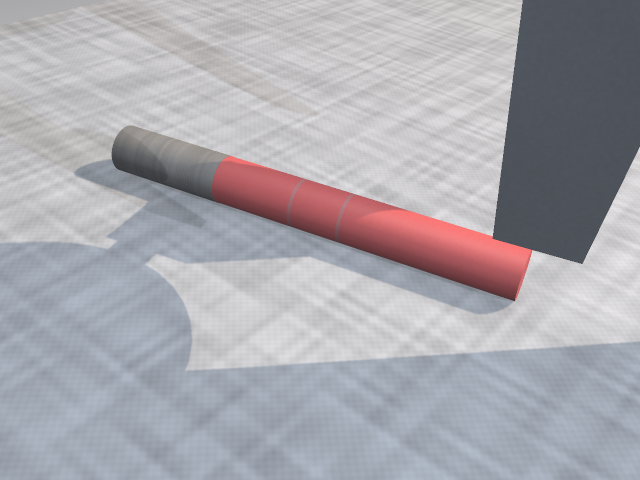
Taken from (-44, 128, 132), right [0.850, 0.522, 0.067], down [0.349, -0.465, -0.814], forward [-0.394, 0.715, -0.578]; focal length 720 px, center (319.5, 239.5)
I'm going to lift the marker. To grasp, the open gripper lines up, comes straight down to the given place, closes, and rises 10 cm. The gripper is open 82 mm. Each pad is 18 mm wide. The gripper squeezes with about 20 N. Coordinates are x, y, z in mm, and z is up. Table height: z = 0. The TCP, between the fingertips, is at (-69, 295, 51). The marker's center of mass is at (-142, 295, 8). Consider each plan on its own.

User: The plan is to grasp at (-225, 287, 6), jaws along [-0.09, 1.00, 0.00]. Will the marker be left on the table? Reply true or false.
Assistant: true

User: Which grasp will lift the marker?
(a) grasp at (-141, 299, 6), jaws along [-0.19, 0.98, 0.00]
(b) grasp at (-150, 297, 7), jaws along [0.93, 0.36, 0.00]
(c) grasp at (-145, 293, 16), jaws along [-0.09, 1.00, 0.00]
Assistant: (a)

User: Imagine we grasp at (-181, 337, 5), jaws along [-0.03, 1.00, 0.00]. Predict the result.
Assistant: A finger hits the marker on the way in.

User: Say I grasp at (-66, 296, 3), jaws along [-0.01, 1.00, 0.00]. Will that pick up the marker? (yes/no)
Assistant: yes

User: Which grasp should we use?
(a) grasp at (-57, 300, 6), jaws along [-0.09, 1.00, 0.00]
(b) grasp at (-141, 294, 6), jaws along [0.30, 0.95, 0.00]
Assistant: (b)

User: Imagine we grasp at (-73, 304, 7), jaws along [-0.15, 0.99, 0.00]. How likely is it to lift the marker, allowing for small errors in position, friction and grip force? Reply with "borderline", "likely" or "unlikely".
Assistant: likely

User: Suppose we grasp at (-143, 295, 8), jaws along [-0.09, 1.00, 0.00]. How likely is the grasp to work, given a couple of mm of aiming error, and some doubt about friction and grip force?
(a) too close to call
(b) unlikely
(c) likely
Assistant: c
